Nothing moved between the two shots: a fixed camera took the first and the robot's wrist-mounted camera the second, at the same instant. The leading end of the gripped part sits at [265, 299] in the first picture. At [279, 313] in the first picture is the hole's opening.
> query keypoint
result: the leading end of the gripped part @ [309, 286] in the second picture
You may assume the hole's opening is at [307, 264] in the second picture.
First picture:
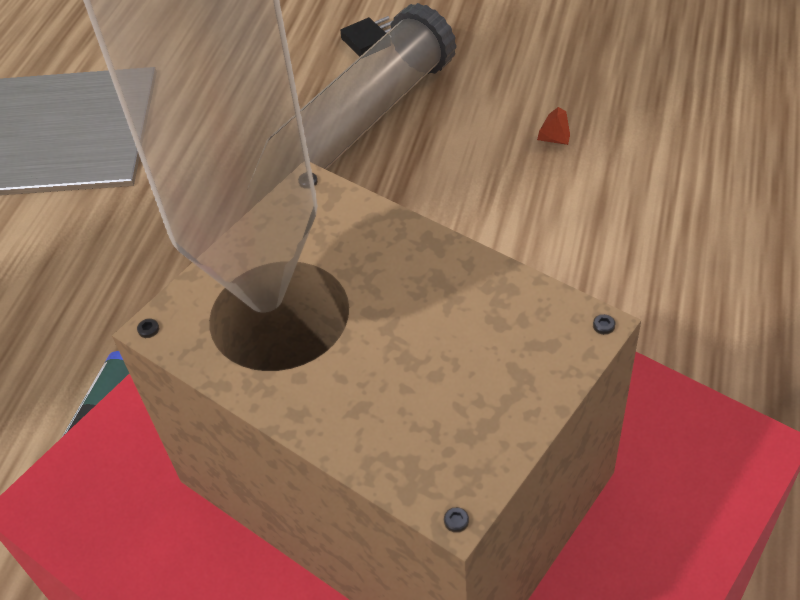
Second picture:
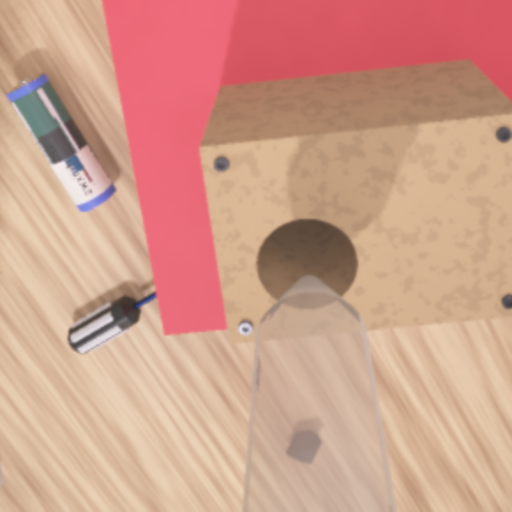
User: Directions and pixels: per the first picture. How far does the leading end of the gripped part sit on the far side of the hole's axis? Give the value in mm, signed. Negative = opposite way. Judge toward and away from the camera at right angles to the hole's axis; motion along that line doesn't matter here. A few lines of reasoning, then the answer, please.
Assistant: The first picture: leading end at [265, 299], hole at [279, 313]
The second picture: leading end at [309, 286], hole at [307, 264]
Let g be the gap along the axis, d the offset away from the first picture's camera, and s the offset to the right in the first picture
s ≈ -1.9 mm
In the first picture it looks 3.6 mm out along the axis: 0.65 g + 0.76 d + 0.01 s = 3.6
In the second picture it looks 5.9 mm out along the axis: 0.5 g - 0.48 d - 0.72 s = 5.9
Solving: g = 7.5 mm, d = -1.6 mm
So: -1.6
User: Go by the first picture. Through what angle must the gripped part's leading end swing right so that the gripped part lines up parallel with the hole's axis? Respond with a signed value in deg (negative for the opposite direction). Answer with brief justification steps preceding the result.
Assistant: Leading end at [265, 299]
50 mm back along its center line: [213, 106]
If it were straight, that would be at [213, 106]
The difference has a component of 0.6 px left
At about 6.1 px/mm, that's 0.6 / 6.1 = 0.1 mm
Its tail end leans asin(0.1 / 50) = 0° that way
So: 0
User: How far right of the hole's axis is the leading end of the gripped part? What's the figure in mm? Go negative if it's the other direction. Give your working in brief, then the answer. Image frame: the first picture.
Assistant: Leading end at [265, 299], hole at [279, 313]
Gap along the axis ≈ 7.5 mm
Pushed straight in, it lands at [271, 321]
Its miss has a component of 9.1 px left
Scale that way ≈ 4.82 px/mm
Offset = 9.1 / 4.82 = 1.9 mm
So: -1.9
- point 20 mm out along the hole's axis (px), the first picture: [262, 249]
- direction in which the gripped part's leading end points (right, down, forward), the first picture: [0.07, 0.64, 0.77]
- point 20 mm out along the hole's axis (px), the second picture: [309, 303]
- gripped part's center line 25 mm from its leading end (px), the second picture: [311, 341]
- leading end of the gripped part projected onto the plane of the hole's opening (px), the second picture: [308, 272]
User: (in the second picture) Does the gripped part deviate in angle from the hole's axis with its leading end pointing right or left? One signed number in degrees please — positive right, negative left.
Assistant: 0
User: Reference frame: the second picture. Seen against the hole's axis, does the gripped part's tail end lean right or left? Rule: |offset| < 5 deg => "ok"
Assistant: ok
